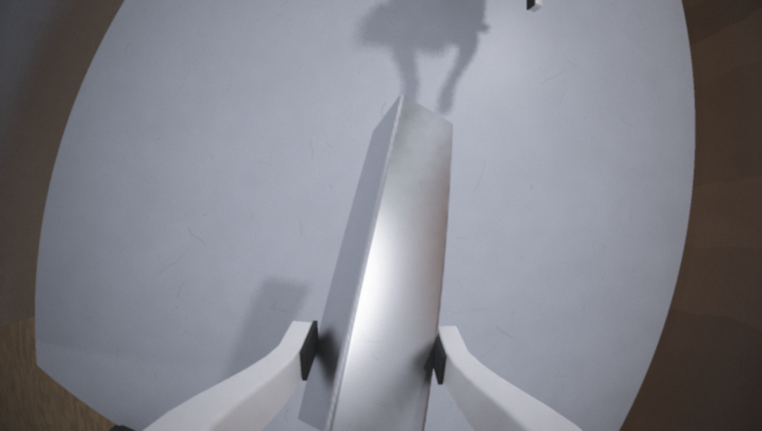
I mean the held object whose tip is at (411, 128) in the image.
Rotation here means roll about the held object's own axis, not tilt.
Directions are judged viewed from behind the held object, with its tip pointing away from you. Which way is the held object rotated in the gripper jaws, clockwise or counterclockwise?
Clockwise
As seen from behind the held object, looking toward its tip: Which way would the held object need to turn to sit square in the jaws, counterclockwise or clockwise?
Counterclockwise
